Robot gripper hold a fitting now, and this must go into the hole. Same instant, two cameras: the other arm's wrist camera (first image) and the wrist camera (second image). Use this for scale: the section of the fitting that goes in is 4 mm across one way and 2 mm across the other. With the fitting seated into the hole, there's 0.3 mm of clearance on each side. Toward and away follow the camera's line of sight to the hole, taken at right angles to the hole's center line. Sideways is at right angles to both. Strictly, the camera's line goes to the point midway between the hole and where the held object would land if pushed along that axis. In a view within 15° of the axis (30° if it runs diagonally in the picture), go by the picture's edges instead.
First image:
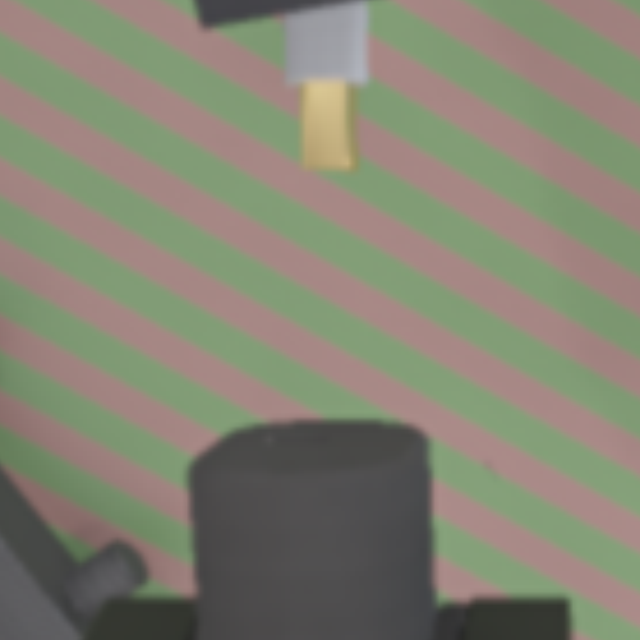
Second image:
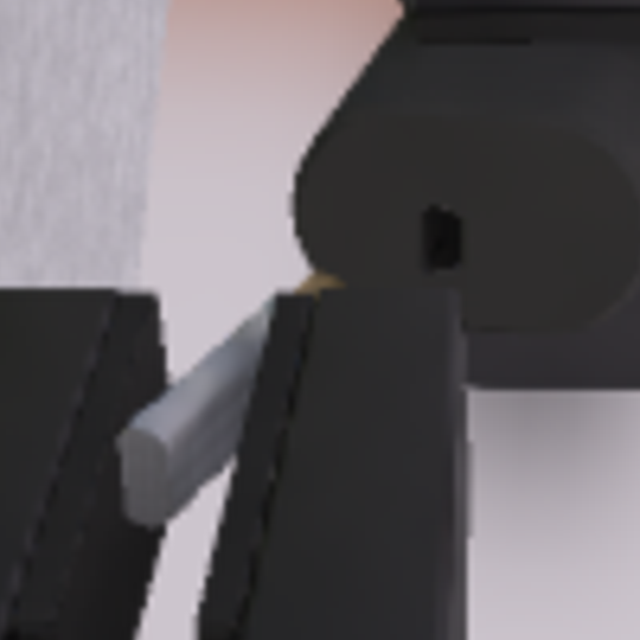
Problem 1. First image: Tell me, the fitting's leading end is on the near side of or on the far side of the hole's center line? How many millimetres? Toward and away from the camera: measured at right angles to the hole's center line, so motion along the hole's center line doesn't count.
2.7 mm to the far side
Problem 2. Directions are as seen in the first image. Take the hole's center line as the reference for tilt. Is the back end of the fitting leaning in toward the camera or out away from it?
away
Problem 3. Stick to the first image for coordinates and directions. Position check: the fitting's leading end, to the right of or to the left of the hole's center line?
Right
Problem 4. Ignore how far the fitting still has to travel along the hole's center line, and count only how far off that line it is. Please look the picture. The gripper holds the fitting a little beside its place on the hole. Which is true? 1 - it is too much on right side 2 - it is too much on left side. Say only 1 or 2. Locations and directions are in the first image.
1
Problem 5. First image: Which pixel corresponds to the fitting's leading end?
(328,169)
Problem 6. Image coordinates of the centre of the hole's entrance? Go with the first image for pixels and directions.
(298,439)
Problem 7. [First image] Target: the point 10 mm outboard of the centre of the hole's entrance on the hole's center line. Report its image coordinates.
(290,297)
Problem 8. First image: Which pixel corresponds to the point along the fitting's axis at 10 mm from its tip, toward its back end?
(325,22)
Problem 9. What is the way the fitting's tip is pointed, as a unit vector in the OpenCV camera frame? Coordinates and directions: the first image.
[0.00, 0.99, 0.15]
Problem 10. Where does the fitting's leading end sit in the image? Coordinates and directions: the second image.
(330,303)
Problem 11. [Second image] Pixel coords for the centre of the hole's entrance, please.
(441,240)
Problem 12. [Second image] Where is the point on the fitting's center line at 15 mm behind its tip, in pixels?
(229,398)
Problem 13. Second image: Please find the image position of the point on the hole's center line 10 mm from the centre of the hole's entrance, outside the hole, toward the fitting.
(412,296)
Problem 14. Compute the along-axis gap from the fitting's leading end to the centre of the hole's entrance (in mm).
18.5
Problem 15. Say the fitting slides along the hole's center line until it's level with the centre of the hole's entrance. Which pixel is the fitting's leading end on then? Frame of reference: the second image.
(392,199)
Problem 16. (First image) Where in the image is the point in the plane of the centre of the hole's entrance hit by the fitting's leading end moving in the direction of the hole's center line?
(342,431)
